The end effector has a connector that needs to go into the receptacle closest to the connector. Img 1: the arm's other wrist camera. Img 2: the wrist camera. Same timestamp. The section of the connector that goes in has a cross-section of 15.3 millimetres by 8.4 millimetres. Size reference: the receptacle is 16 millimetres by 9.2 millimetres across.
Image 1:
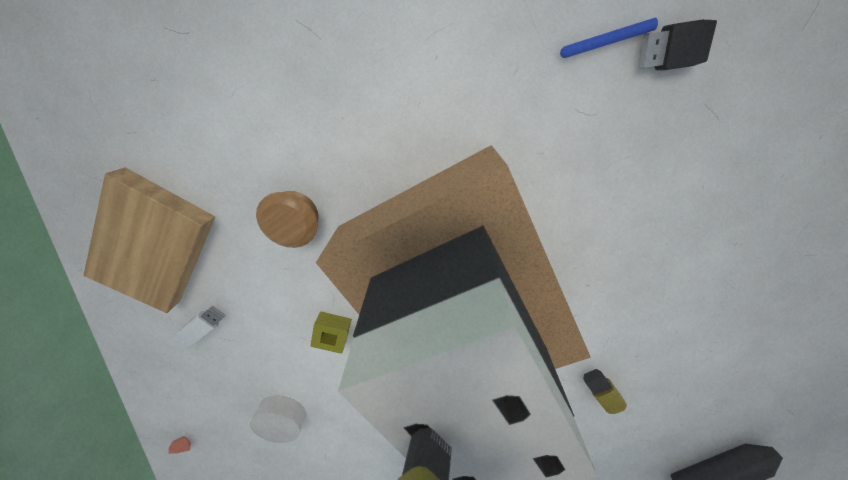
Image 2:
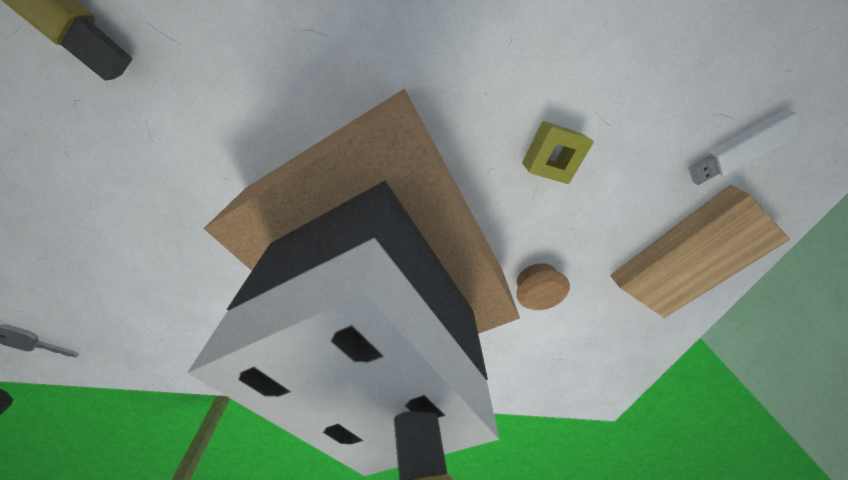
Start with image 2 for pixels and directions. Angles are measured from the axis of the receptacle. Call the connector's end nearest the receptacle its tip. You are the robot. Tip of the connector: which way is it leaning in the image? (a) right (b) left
b

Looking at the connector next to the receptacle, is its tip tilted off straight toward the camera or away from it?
Its tip is tilted off toward the camera.

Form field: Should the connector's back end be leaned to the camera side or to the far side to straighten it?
The back end should be leaned 15.2° to the camera side.

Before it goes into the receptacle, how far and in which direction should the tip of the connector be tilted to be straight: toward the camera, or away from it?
15.2° away from the camera

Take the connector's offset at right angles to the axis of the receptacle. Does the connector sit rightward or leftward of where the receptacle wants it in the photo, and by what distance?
Leftward, 3.7 mm
